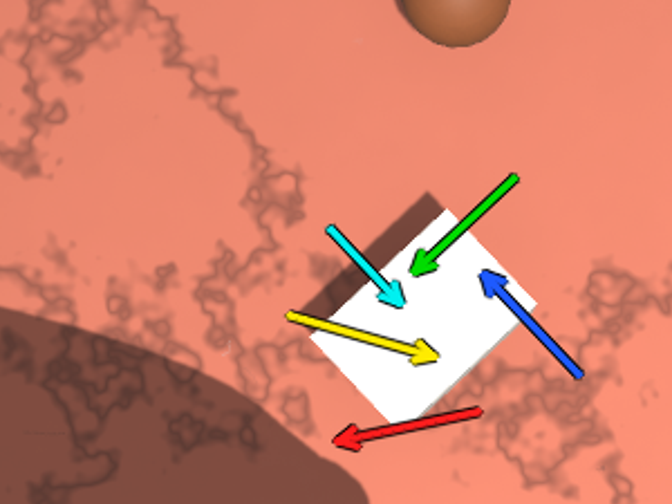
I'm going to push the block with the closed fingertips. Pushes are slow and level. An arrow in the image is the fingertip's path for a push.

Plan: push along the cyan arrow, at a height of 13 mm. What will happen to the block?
It slides along with almost no turn.
